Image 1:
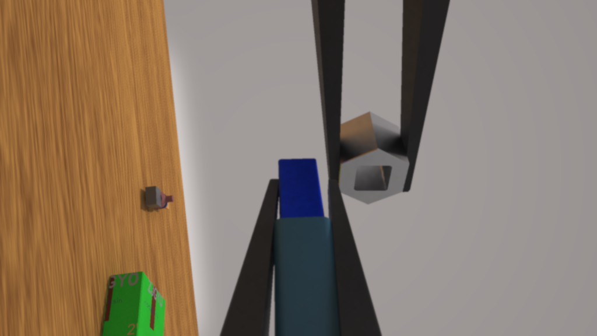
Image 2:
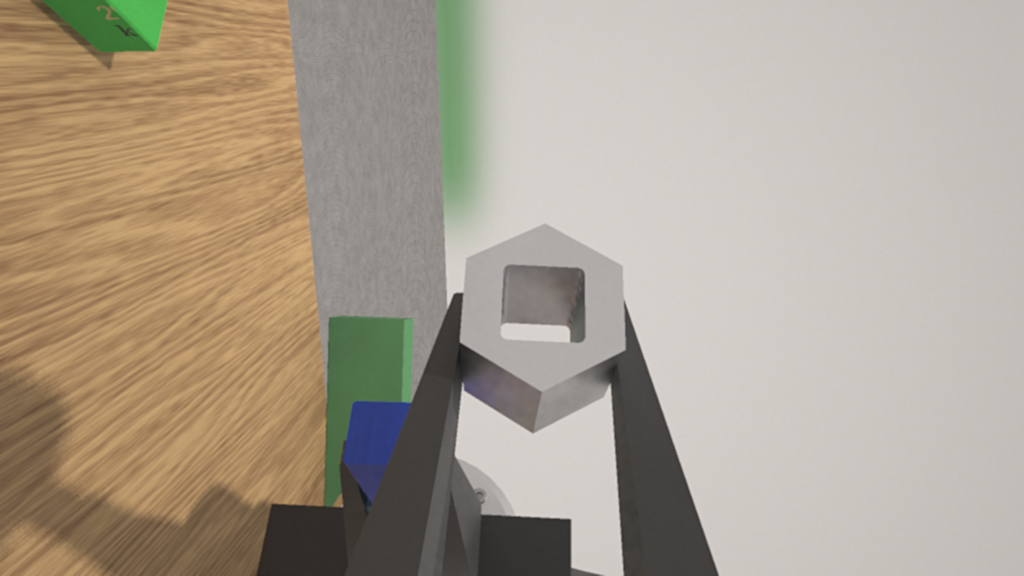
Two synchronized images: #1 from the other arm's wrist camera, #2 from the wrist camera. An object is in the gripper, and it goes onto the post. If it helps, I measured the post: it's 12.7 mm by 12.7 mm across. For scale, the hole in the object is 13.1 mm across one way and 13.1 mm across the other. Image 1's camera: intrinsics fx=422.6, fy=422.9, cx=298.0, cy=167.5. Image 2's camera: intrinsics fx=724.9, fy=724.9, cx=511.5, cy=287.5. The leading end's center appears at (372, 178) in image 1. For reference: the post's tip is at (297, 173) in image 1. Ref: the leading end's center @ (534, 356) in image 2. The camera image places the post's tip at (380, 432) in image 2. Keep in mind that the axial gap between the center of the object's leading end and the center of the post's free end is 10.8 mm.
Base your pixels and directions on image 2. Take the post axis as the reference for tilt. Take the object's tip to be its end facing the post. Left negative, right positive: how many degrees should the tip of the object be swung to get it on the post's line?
2°
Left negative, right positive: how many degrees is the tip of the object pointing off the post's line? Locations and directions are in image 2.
-2°
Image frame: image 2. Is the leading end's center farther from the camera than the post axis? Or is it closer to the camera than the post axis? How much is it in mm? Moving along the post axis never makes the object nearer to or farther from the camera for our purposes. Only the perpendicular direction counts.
farther, 3.4 mm
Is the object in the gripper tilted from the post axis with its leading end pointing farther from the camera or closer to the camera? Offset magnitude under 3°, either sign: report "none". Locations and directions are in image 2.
farther
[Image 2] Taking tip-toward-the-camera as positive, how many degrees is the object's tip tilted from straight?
-6 degrees
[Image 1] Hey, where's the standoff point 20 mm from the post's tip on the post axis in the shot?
(294, 141)
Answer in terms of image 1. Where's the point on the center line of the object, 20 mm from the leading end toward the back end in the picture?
(366, 145)
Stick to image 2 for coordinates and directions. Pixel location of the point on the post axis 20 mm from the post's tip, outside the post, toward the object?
(359, 390)
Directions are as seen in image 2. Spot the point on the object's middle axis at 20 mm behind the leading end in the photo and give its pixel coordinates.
(542, 311)
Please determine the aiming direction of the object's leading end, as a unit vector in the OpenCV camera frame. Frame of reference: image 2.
[-0.03, 0.45, 0.89]
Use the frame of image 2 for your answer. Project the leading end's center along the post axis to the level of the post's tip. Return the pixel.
(534, 380)
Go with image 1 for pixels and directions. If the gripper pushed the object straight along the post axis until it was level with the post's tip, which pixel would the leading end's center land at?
(378, 197)
